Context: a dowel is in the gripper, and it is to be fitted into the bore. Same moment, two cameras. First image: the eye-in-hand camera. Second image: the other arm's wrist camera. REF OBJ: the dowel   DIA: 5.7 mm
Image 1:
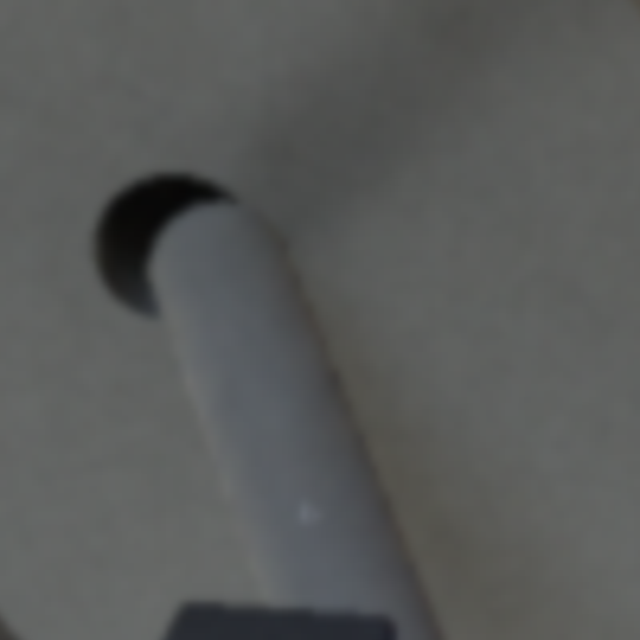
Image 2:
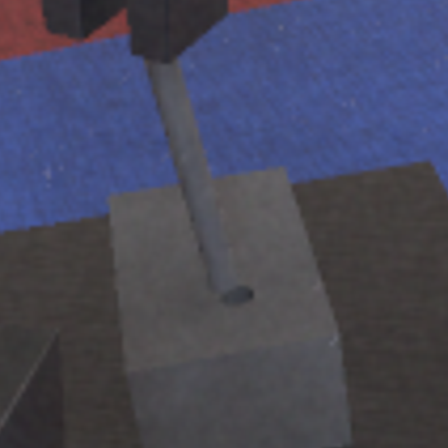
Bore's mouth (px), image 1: (174, 248)
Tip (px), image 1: (220, 266)
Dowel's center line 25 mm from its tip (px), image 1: (332, 563)
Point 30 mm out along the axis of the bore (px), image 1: (176, 578)
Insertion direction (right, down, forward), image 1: [-0.11, -0.51, 0.85]
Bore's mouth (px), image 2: (236, 295)
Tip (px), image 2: (225, 285)
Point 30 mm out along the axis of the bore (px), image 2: (211, 145)
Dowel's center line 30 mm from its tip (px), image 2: (180, 129)
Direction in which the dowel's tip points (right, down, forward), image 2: [0.20, 0.84, 0.51]
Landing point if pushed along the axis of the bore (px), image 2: (227, 293)
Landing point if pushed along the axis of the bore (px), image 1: (219, 247)
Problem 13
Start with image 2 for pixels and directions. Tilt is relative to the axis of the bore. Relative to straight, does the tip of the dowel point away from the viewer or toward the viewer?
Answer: toward
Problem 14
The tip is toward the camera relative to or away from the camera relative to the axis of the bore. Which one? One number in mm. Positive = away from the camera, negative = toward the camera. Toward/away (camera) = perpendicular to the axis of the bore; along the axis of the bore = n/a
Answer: 1.0
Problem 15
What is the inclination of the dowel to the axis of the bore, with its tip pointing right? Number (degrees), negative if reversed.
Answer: 6
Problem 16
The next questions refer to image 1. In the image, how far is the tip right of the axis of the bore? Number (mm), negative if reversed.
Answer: 1.9
